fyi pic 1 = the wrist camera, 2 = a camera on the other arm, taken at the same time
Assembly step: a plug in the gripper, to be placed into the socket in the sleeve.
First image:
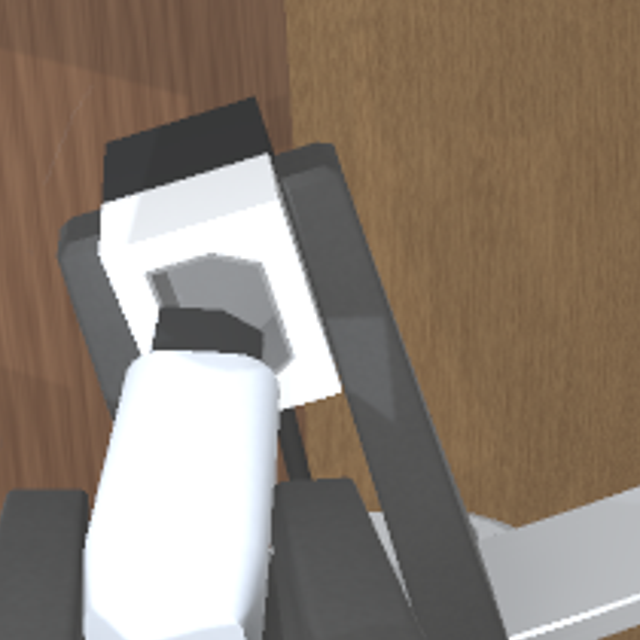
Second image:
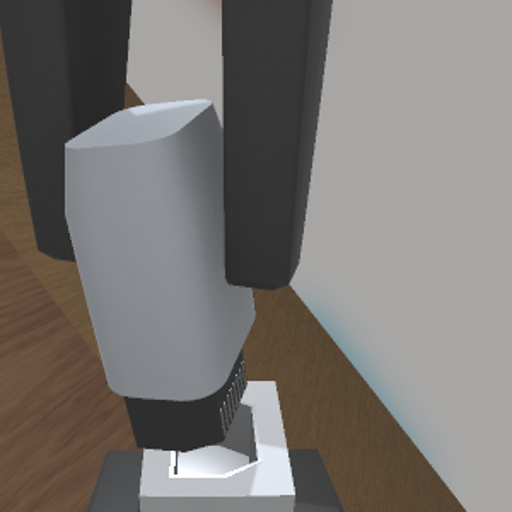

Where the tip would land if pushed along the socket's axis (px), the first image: (209, 345)
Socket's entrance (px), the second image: (215, 432)
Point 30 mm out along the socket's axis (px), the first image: (250, 548)
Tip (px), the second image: (198, 410)
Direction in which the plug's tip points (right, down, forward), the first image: [0.13, -0.41, 0.90]
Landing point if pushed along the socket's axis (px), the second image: (198, 440)
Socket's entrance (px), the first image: (225, 326)
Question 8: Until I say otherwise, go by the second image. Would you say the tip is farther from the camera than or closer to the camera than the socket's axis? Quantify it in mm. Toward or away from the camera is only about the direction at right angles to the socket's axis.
Closer, 1.6 mm
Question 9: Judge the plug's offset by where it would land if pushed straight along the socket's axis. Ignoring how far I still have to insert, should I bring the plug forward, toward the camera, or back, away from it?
I should bring it back.
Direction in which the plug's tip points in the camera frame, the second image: [0.16, 0.92, 0.36]
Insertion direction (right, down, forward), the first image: [-0.02, -0.36, 0.93]
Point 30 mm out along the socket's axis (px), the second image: (218, 201)
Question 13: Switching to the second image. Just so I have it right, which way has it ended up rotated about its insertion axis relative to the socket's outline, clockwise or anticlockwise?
Clockwise
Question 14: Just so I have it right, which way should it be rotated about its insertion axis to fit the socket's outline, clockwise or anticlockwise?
Anticlockwise
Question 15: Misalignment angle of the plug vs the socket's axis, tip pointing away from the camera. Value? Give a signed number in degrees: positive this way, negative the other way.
1
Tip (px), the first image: (212, 373)
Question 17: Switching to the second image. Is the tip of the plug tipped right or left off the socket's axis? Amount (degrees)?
Right, 9°
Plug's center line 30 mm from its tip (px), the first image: (172, 625)
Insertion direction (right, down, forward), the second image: [0.00, 0.94, 0.35]
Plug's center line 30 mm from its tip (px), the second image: (150, 166)
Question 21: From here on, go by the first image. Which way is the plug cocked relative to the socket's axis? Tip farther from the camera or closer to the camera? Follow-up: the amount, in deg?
Closer, 2°
